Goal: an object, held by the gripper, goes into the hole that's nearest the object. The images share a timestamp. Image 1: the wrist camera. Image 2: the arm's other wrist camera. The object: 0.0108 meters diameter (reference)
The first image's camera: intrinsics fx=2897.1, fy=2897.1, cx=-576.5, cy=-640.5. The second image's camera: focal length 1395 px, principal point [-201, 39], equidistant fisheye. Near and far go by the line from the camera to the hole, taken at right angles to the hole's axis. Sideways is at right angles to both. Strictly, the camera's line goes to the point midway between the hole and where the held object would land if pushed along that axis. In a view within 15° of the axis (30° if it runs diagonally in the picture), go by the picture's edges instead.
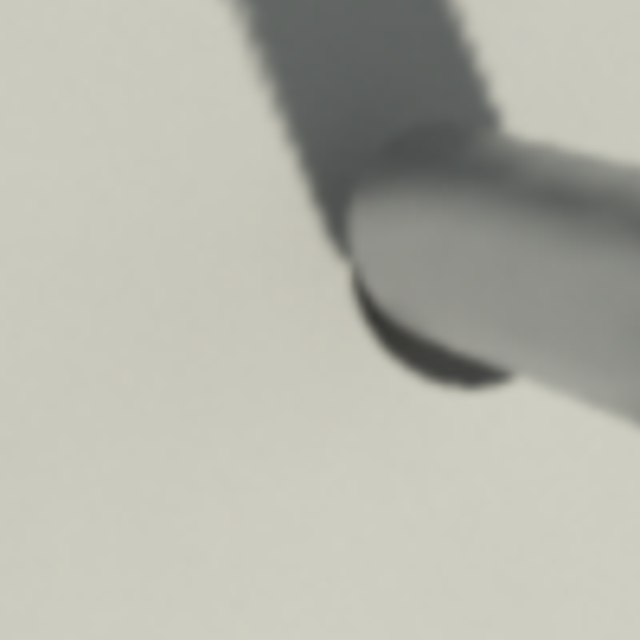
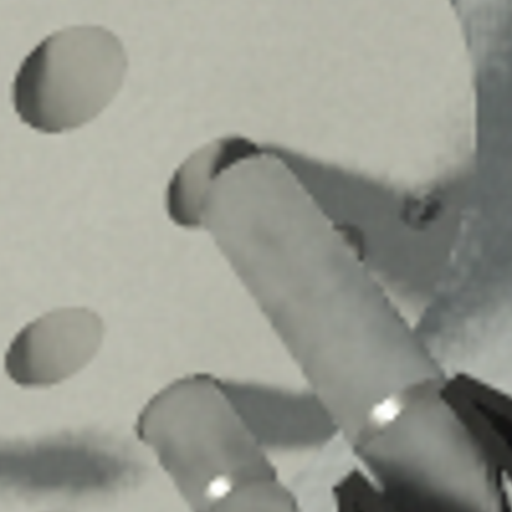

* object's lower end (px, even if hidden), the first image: [443, 228]
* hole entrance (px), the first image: [464, 269]
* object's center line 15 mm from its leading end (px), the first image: [580, 273]
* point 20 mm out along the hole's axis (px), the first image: [631, 336]
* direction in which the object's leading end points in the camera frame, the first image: [-0.08, 0.16, 0.98]
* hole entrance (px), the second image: [214, 182]
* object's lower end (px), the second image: [240, 189]
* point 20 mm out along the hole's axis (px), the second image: [314, 302]
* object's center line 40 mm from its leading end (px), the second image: [437, 467]
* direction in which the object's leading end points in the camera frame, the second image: [-0.23, -0.54, 0.81]
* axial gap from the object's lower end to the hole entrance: 0.13 cm
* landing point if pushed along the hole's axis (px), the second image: [234, 182]
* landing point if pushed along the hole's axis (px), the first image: [434, 225]
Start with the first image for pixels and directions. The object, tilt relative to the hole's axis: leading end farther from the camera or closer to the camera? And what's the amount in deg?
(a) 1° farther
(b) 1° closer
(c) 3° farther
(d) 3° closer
d
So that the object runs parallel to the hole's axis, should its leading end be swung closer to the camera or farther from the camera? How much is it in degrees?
farther, 3°
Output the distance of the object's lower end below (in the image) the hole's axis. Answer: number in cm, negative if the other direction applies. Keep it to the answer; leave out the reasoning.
-0.15
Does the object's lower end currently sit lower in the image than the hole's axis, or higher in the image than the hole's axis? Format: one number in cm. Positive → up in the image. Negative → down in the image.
0.15
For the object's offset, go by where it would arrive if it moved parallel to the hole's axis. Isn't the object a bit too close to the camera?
Yes
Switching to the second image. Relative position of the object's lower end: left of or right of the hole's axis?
right
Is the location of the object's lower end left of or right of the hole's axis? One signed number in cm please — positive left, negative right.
-0.16
